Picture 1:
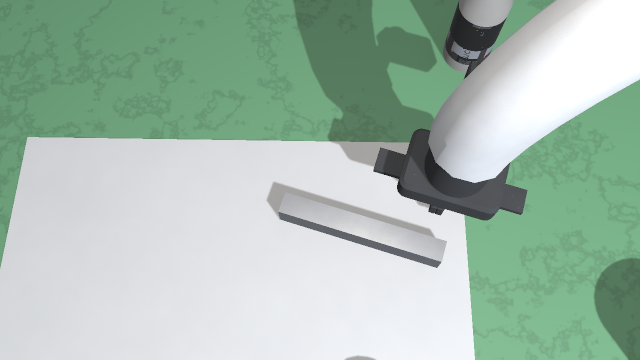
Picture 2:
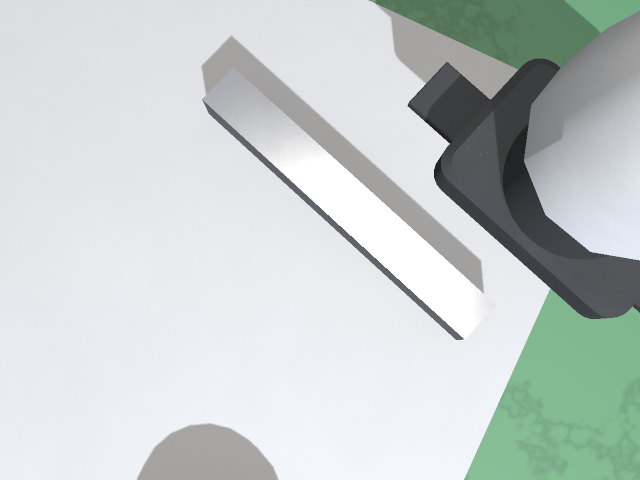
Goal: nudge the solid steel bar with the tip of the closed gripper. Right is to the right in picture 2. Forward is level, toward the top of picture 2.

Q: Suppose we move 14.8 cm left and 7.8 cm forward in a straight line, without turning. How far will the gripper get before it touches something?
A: About 10.0 cm
